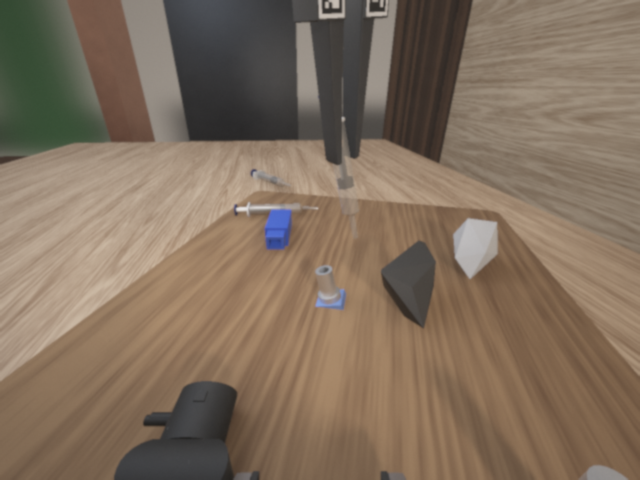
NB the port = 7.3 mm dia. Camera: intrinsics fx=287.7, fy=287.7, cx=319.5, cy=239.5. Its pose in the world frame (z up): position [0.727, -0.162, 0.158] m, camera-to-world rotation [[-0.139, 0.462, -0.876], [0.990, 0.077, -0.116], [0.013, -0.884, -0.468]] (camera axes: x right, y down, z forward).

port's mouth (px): (323, 270)
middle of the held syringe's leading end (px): (355, 237)
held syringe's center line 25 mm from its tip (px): (349, 205)
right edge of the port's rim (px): (329, 269)
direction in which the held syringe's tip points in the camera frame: [0.21, 0.89, 0.41]
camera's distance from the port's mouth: 19.6 cm
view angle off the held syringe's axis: 65°
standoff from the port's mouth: 9 mm
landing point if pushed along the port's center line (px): (357, 248)
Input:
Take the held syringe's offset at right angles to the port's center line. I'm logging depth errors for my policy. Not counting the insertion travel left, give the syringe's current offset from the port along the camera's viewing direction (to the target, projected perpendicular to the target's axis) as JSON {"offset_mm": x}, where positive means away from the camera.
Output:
{"offset_mm": 21}
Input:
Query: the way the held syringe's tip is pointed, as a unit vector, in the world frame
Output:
[0.02, 0.23, -0.97]
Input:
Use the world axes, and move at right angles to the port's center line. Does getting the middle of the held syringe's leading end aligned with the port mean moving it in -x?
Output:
no
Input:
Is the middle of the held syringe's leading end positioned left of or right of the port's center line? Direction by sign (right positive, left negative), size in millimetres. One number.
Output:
26
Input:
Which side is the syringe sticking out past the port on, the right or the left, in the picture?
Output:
right
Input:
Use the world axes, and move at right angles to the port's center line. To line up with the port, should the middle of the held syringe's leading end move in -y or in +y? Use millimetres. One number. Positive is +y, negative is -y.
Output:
-22
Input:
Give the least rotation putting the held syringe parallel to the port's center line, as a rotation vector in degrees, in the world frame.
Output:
[-1, 1, 0]
